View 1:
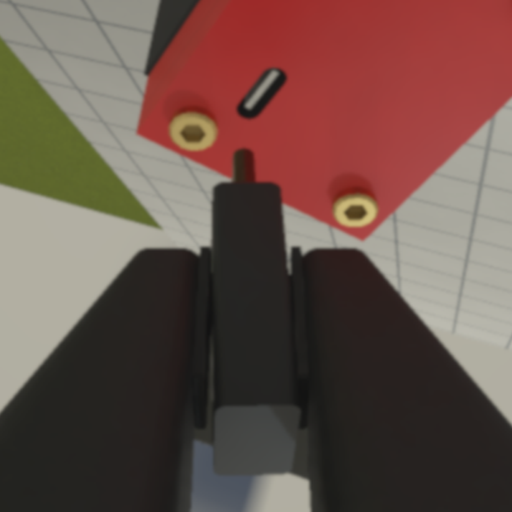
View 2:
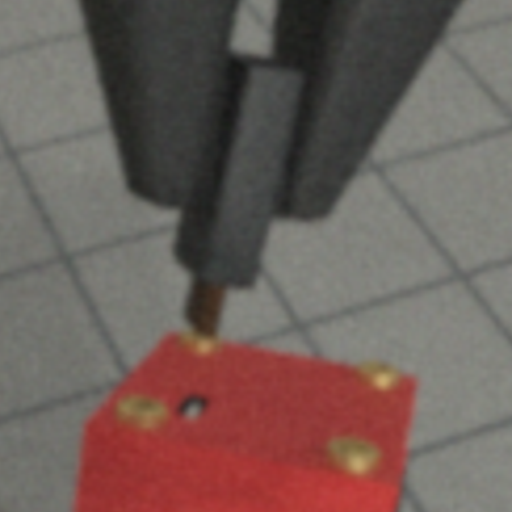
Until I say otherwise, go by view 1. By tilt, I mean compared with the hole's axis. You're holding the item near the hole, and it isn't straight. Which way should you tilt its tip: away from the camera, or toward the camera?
away
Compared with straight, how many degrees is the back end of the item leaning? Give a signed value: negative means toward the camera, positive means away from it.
+3°
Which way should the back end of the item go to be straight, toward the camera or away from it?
Toward the camera, by 3°.
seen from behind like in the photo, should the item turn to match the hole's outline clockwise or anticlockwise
clockwise
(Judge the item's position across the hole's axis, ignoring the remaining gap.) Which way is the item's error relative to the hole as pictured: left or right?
Left
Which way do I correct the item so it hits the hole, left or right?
right
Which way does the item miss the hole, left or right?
left
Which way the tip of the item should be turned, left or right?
It should be turned to the right.
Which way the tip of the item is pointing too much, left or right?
It points too much to the left.
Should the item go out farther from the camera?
No
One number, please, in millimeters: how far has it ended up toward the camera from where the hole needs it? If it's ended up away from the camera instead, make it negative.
-3 mm
